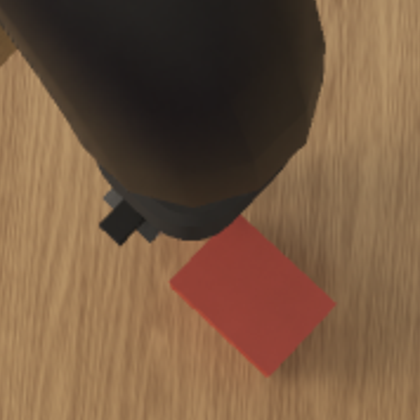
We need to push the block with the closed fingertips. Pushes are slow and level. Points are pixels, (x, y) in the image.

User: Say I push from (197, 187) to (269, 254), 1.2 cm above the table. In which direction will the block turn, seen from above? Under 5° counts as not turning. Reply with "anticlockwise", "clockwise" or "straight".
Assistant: clockwise
